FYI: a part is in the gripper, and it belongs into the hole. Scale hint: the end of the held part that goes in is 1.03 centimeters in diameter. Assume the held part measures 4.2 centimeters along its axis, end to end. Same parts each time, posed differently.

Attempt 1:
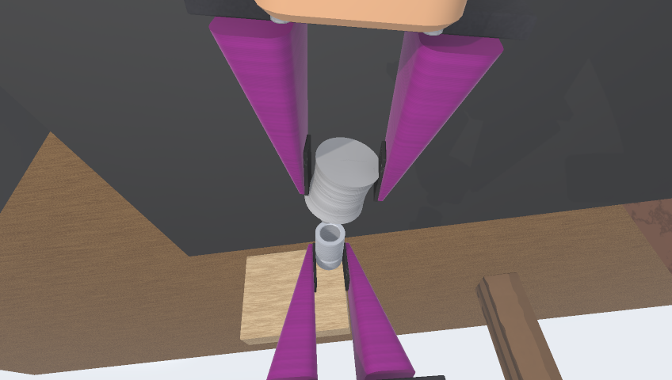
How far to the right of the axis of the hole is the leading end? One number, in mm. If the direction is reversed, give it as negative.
-2.2
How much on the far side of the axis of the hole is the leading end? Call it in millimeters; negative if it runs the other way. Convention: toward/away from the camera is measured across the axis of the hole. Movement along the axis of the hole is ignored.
-0.1
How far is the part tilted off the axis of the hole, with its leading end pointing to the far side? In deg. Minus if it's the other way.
0.6
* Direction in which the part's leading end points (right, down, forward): [-0.24, 0.62, 0.75]

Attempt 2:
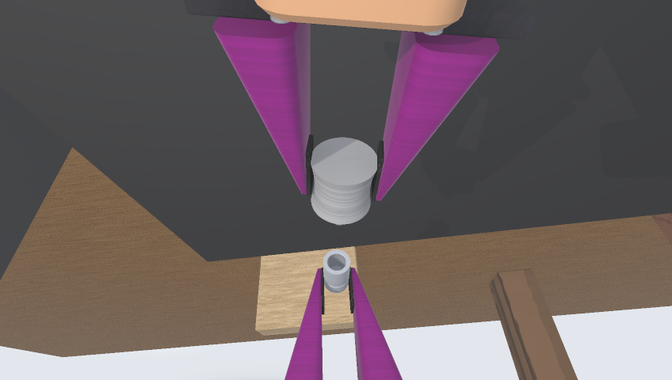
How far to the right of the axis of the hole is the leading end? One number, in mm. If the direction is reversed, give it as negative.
0.4
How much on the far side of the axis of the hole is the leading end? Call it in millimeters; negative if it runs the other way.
4.0
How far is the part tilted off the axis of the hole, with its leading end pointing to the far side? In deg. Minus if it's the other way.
-1.6
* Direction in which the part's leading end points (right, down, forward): [-0.04, 0.65, 0.76]
